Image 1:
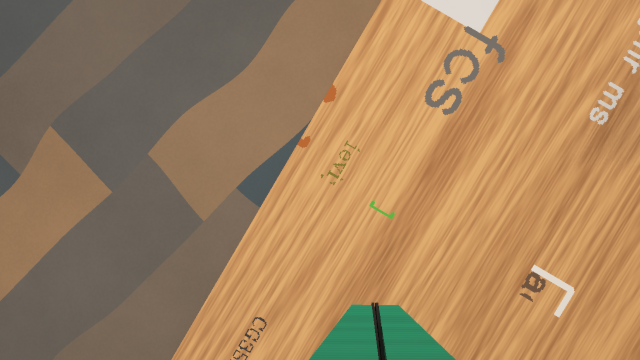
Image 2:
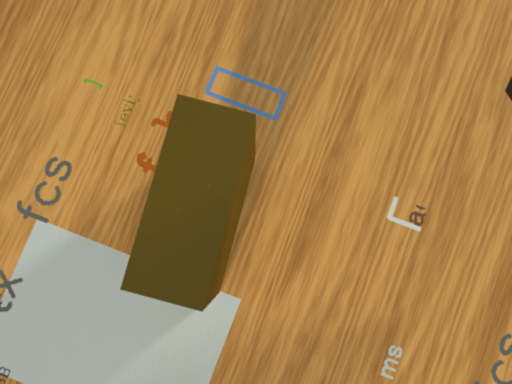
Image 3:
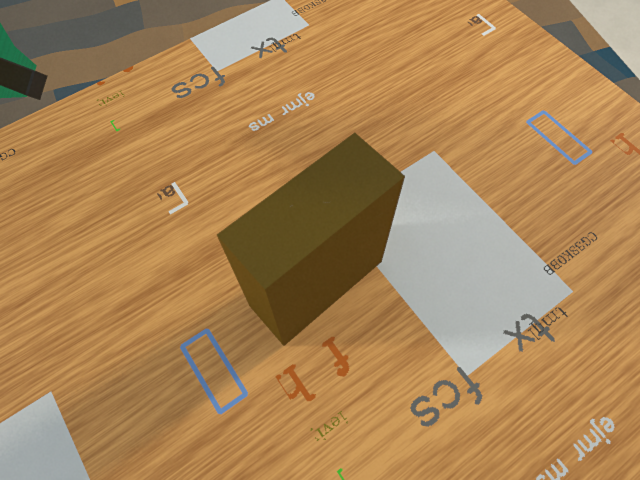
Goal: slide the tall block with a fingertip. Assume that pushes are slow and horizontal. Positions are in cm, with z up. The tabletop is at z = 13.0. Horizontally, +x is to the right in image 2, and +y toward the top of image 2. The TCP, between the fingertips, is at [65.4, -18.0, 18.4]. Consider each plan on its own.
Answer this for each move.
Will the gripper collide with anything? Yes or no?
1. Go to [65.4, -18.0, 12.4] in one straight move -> Yes
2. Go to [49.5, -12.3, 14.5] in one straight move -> No
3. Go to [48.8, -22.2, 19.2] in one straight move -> Yes
